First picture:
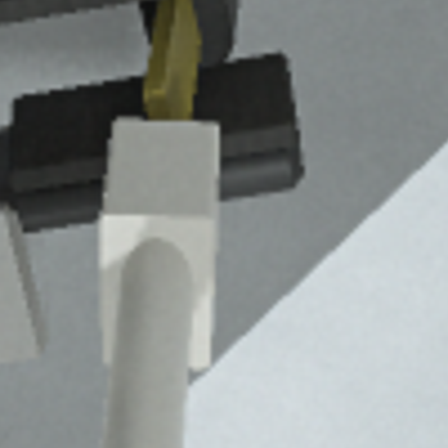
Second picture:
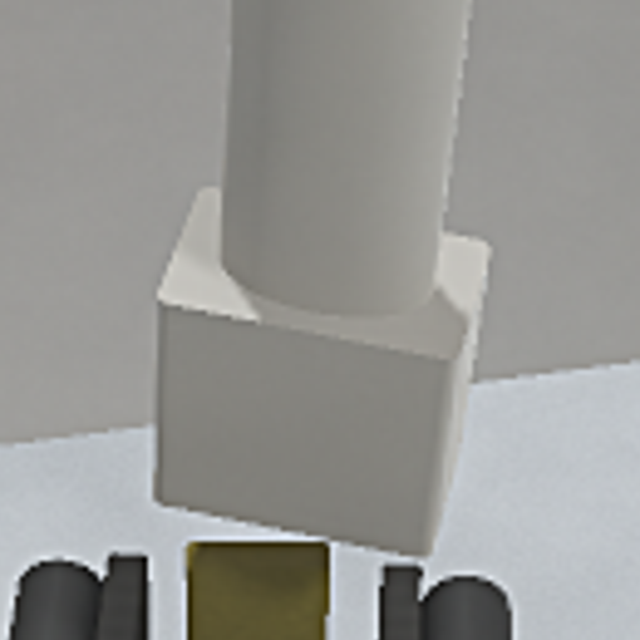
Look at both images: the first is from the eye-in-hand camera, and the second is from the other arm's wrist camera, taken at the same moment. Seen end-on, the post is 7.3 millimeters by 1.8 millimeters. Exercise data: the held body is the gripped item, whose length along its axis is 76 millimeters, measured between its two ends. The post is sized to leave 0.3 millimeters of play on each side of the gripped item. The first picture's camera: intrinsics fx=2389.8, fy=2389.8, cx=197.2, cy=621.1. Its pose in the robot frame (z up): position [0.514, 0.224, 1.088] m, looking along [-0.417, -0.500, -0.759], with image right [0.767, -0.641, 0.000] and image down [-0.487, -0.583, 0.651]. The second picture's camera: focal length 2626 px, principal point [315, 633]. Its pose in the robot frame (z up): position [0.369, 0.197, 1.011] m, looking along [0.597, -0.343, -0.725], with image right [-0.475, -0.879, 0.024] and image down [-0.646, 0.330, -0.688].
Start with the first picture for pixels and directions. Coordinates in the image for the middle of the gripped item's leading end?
[165, 194]
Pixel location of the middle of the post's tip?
[163, 131]
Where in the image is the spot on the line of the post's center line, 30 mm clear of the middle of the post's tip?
[130, 345]
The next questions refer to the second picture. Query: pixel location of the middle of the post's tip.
[257, 555]
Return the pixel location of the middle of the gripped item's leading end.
[308, 476]
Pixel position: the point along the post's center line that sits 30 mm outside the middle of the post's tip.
[260, 75]
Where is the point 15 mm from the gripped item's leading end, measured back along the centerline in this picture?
[328, 240]
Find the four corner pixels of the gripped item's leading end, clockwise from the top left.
[193, 392], [462, 447], [430, 565], [150, 507]
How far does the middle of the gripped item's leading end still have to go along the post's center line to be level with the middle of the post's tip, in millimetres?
6 mm
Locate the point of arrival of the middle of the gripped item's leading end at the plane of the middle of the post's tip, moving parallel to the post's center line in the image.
[306, 554]
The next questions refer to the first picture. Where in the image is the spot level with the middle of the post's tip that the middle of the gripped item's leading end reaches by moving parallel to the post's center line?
[170, 157]
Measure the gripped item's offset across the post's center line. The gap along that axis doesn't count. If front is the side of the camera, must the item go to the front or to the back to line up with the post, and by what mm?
To the front, 2 mm.
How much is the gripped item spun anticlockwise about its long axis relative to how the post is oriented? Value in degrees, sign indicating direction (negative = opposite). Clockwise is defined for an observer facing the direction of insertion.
-14.1
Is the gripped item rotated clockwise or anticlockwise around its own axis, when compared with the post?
clockwise
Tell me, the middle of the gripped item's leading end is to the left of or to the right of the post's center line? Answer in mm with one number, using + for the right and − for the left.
+1
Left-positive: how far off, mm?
-1 mm
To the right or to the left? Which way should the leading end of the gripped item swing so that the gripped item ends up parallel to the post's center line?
right
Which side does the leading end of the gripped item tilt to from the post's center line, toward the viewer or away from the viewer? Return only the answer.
toward
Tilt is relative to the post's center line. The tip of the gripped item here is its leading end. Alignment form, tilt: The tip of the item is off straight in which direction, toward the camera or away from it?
The tip is off straight by 1.9° toward the camera.
